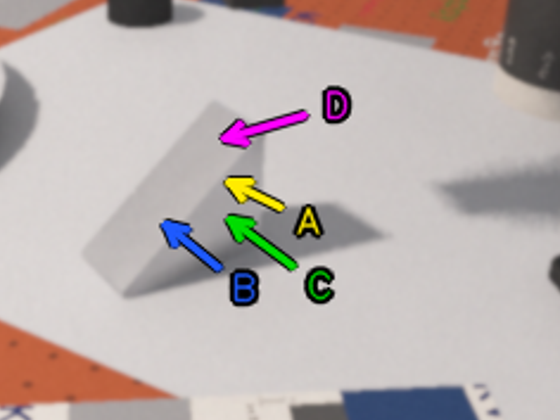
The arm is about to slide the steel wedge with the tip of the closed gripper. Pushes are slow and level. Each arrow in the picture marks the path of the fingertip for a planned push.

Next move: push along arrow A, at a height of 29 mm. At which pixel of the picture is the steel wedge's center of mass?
(191, 206)

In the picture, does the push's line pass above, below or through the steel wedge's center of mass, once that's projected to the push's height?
Above it

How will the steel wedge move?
It slides, and turns counterclockwise by about 25° (seen from above).
